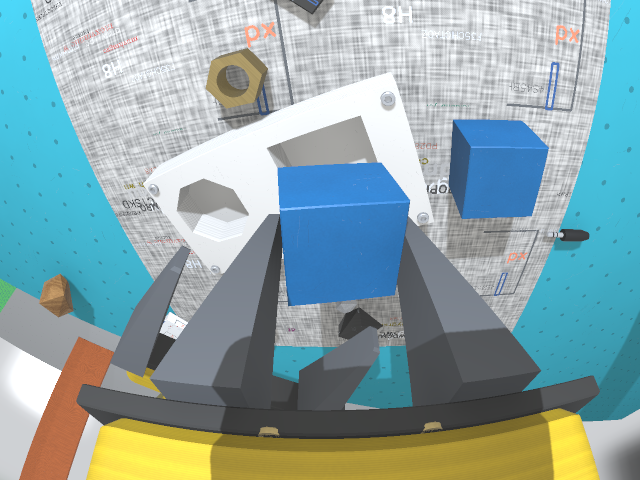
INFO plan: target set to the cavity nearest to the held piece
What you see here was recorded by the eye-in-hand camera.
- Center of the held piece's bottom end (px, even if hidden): (329, 209)
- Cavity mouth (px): (330, 173)
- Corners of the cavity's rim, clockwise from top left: (266, 147), (360, 115), (390, 198), (305, 220)
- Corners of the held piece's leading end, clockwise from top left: (278, 168), (379, 163), (372, 245), (285, 252)
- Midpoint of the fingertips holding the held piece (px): (337, 228)
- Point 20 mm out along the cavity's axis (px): (327, 195)
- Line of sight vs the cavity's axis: 30°
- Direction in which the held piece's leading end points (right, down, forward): [-0.13, -0.57, 0.81]
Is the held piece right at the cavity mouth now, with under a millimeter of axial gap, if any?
No
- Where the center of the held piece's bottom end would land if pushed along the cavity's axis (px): (333, 171)
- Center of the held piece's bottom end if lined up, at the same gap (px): (325, 210)
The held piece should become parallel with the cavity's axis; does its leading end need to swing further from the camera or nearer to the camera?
Nearer
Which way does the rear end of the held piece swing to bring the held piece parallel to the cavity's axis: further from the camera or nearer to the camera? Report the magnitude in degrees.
Further, 8°
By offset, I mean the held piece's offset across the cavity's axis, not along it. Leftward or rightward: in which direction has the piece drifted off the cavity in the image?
Rightward
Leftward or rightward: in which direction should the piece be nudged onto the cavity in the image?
Leftward
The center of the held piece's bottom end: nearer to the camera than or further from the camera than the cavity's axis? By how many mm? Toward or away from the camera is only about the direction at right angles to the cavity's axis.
Nearer, 1 mm
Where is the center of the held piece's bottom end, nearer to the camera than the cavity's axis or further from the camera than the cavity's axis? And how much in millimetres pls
Nearer, 1 mm
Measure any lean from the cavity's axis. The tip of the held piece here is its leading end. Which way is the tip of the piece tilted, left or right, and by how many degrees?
Left, 12 degrees
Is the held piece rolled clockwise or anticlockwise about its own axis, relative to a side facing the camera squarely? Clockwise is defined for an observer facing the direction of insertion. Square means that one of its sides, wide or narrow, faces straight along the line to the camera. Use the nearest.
Clockwise
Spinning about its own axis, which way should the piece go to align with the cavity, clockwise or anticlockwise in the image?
It should go anticlockwise.
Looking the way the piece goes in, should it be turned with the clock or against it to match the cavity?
Against it
